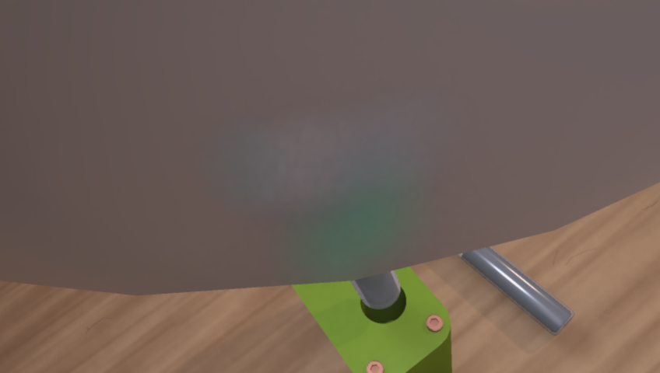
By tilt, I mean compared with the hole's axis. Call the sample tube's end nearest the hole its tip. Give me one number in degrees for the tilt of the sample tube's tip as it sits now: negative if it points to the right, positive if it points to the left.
-4°
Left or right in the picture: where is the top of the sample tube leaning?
Left
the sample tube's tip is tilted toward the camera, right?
yes
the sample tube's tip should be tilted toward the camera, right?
no
